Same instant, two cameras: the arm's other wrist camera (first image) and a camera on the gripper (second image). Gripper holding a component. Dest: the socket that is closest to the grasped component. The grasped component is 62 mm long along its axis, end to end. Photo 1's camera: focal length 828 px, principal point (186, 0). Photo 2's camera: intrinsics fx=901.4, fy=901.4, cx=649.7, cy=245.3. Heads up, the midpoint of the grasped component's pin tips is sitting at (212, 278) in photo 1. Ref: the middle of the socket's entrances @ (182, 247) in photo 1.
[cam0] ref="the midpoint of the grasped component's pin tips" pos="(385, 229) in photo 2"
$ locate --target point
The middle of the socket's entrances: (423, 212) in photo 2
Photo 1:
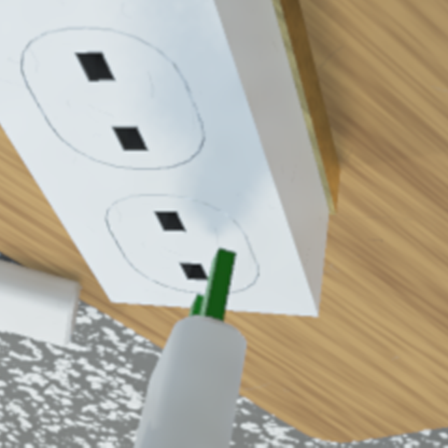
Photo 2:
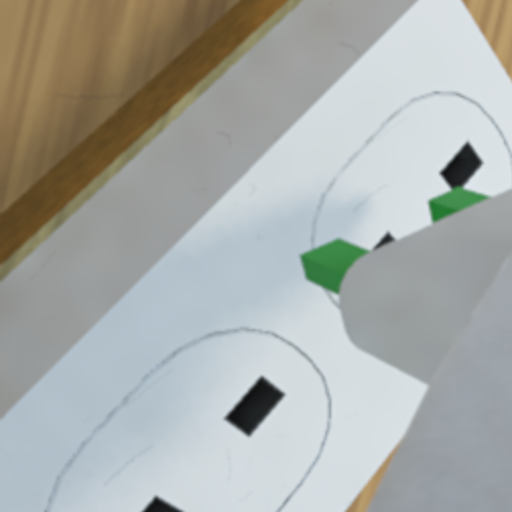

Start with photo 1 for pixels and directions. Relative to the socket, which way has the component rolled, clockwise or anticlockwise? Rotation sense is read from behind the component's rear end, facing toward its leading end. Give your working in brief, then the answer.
Across its leading end, its midline runs from (204, 276) to (221, 281)
Matched to the socket, that would run from (204, 278) to (221, 279)
So it's rolled about 27° clockwise
Answer: Clockwise
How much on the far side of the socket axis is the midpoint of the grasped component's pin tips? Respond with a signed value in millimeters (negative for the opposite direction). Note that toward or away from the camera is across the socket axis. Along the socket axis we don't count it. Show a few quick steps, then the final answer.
Photo 1: leading end at (212, 278), socket at (182, 247)
Photo 2: leading end at (385, 229), socket at (423, 212)
Let g be the gap along the axis, d the offset away from photo 1's camera, and s the offset to the right in photo 1
s ≈ 8.3 mm
In photo 1 it looks 4.7 mm out along the axis: 0.87 g + 0.49 d - 0.01 s = 4.7
In photo 2 it looks 4.2 mm across the axis (down is positive): -0.67 d - 0.74 s = 4.2
Solving: g = 14.2 mm, d = -15.4 mm
Answer: -15.4
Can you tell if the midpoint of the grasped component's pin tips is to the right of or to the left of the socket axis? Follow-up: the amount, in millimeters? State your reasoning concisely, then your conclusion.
Leading end at (212, 278), socket at (182, 247)
Gap along the axis ≈ 14.2 mm
Pushed straight in, it lands at (224, 222)
Its miss has a component of 35.5 px to the right
Scale that way ≈ 4.27 px/mm
Offset = 35.5 / 4.27 = 8.3 mm
Answer: Right, 8.3 mm
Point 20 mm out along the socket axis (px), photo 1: (163, 325)
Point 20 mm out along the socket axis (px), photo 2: (499, 238)
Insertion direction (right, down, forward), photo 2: [-0.77, -0.23, 0.60]
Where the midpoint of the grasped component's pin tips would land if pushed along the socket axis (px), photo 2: (333, 210)
